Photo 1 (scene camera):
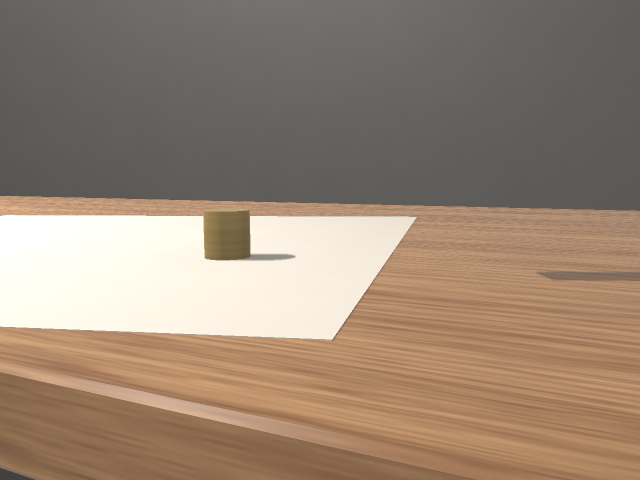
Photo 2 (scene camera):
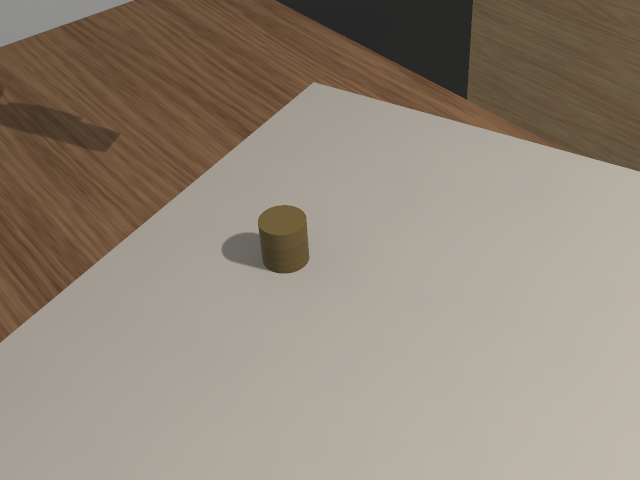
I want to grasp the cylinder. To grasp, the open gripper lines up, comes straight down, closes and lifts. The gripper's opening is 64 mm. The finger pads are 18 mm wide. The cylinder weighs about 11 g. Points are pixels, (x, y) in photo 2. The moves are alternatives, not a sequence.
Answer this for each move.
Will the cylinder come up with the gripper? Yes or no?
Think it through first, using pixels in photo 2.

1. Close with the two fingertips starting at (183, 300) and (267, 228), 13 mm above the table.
Way in: a finger hits the cylinder at (278, 213).
Answer: No

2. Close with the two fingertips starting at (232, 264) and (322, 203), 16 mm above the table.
Way in: clear.
The fingers overlap it by 9 mm from their tips.
Width at the pads: 23 mm
Once gripped, the pads press on it head-on.
Weight: about 11 g
Center of mass: (284, 239), 3 mm horizontally from the middle of where it's gripped
The pads can hold that.
Answer: Yes

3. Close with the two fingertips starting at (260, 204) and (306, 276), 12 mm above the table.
Way in: clear.
The fingers overlap it by 13 mm from their tips.
Width at the pads: 23 mm
Once gripped, the pads press on it head-on.
Weight: about 11 g
Center of mass: (284, 239), 1 mm horizontally from the middle of where it's gripped
The pads can hold that.
Answer: Yes

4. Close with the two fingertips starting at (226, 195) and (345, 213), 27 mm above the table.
Way in: clear.
Between the pads: nothing. They close 2 mm short of it.
Answer: No
